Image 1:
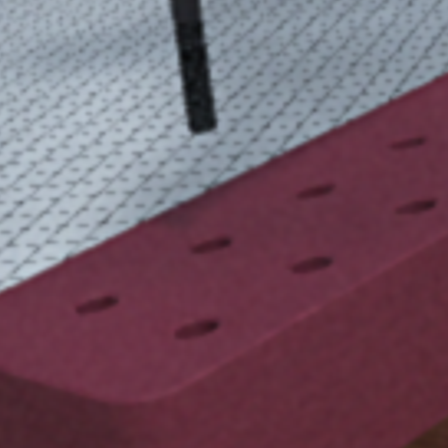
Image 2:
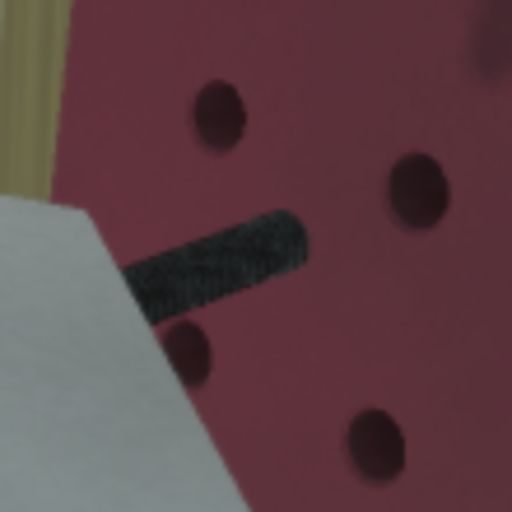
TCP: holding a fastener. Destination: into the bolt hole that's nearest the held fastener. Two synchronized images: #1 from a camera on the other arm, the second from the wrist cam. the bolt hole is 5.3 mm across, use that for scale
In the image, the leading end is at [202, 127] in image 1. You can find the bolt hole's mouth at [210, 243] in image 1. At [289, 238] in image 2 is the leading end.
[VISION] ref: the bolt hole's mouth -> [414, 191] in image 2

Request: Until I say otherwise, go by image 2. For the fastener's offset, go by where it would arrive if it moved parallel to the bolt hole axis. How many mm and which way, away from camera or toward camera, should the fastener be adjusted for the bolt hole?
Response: 1.9 mm away from the camera.
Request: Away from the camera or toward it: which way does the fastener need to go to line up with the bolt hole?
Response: away
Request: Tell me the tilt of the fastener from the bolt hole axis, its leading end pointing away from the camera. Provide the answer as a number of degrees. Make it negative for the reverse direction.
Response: -6
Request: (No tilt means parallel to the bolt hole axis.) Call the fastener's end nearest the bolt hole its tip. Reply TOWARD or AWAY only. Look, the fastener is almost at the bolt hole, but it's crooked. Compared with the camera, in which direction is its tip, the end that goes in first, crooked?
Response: TOWARD
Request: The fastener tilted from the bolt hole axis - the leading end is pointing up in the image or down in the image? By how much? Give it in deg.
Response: Up, 7 degrees
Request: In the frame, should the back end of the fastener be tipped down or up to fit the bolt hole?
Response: up
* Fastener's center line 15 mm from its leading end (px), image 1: [187, 19]
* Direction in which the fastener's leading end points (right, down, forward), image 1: [0.10, 0.94, 0.31]
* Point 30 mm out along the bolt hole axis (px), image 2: [88, 255]
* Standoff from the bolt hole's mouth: 14.9 mm
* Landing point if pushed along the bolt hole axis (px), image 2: [440, 207]
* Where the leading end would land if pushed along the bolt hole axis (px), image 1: [226, 237]
